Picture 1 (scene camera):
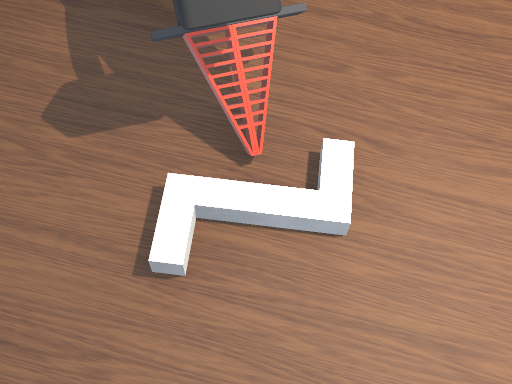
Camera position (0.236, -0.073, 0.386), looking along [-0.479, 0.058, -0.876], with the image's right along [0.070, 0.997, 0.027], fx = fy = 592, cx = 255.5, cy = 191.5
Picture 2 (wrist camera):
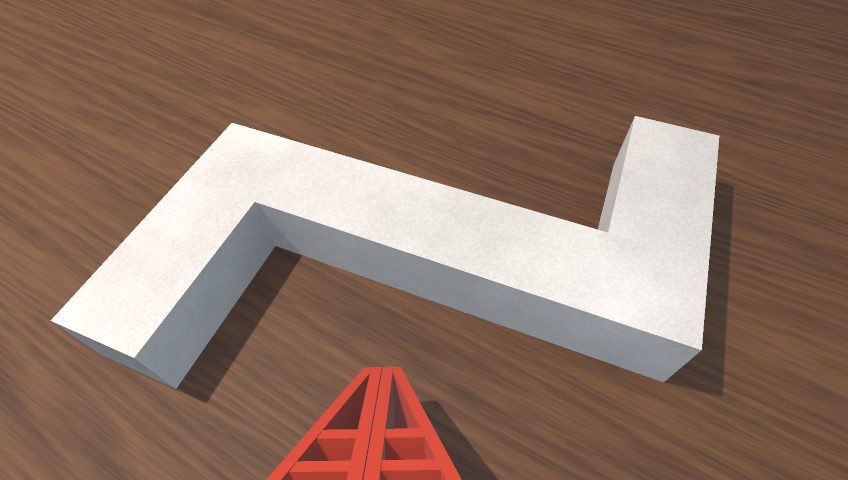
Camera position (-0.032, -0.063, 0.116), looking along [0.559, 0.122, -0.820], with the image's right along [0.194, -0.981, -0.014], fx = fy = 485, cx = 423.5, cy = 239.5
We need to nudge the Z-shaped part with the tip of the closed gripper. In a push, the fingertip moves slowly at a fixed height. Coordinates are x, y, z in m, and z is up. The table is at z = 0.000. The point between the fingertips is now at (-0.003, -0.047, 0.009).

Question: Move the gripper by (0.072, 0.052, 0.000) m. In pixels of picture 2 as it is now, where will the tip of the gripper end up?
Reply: (277, 141)

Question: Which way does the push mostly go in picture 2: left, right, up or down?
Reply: up

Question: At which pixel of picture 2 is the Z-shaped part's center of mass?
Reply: (426, 239)

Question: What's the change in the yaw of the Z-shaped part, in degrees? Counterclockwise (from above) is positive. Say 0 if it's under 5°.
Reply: -22
